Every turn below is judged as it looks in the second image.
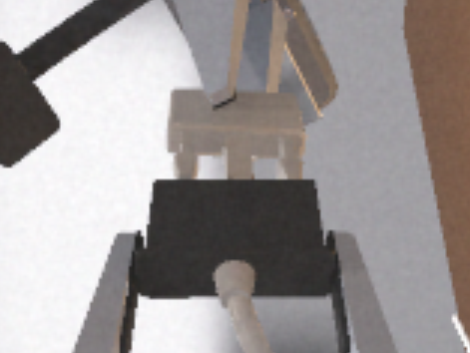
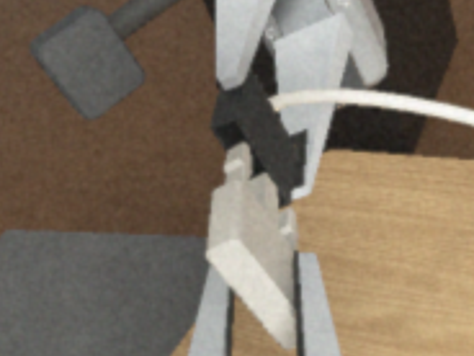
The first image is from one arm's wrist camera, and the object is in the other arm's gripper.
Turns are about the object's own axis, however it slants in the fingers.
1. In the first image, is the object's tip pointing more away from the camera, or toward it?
toward
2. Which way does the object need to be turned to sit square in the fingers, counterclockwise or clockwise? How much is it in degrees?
31.1° clockwise
